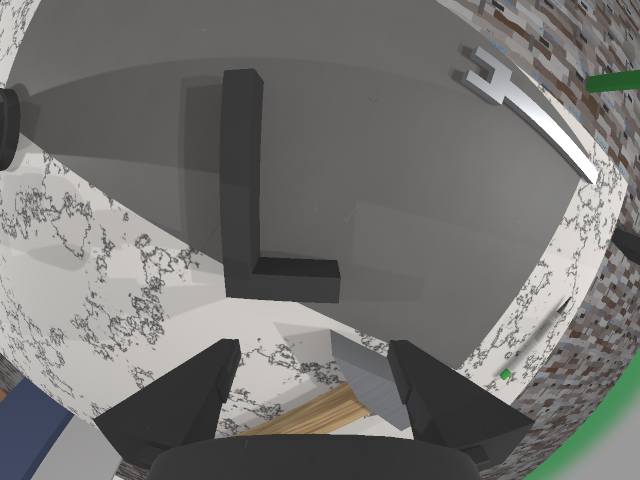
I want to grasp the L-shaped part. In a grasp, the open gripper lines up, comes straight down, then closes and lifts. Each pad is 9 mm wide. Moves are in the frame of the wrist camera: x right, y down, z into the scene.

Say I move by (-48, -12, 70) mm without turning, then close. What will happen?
A finger hits the L-shaped part on the way in.

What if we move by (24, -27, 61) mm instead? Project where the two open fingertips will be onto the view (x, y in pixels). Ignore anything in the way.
(305, 269) and (403, 269)

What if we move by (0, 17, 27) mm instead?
(256, 358) and (374, 359)
